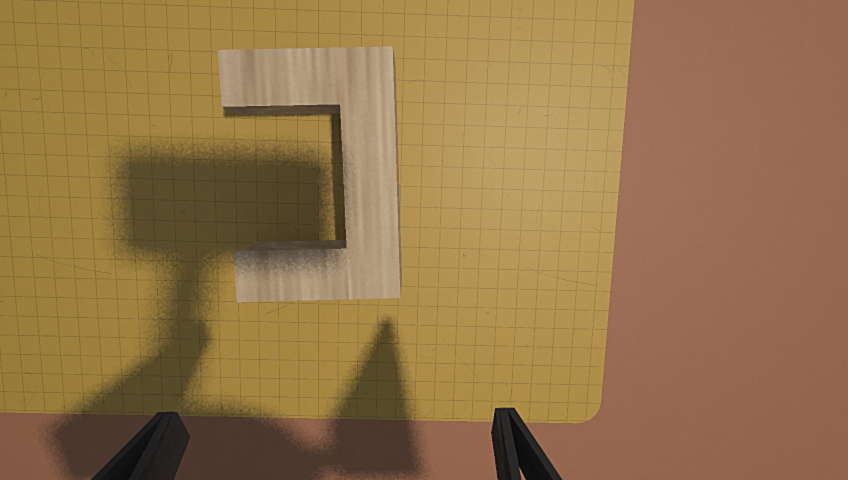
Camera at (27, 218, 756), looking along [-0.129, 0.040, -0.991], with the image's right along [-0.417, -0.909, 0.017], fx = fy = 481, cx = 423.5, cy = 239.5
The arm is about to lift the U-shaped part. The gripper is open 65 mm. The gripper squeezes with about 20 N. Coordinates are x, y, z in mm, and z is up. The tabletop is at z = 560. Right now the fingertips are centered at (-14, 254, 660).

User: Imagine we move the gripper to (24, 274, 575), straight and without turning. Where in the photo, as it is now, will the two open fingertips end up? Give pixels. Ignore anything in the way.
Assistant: (197, 245) and (370, 243)

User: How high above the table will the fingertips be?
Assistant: 15 mm

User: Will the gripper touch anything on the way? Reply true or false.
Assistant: true

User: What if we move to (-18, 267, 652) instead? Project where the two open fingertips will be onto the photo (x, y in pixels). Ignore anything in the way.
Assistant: (158, 444) and (443, 440)

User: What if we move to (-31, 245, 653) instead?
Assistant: (272, 457) and (555, 453)
